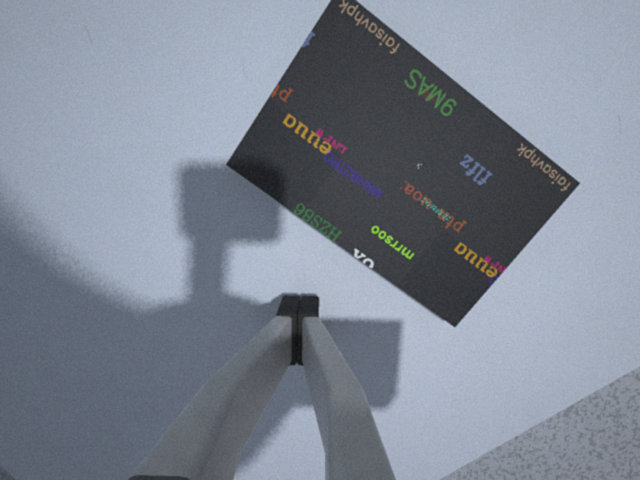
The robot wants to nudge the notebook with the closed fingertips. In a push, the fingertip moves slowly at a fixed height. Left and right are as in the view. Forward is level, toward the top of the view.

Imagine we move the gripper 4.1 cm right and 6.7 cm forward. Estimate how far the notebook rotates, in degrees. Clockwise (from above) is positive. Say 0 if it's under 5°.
0

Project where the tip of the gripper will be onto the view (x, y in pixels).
(387, 184)

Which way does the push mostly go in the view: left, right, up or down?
up

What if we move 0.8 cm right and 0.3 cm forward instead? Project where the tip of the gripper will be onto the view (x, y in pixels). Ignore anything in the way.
(316, 312)

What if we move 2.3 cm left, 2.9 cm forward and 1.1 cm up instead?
(246, 268)

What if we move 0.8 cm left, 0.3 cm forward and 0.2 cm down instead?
(286, 312)

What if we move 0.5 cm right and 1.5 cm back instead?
(310, 346)
